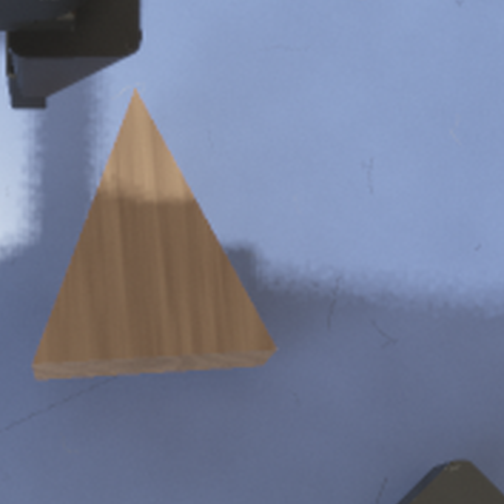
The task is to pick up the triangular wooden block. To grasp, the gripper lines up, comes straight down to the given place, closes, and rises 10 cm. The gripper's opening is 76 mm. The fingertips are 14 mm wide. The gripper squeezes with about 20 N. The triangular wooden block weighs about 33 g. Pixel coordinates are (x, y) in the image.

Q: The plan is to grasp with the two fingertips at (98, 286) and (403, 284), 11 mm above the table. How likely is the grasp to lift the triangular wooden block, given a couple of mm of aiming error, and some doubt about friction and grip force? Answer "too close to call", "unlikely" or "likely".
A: unlikely
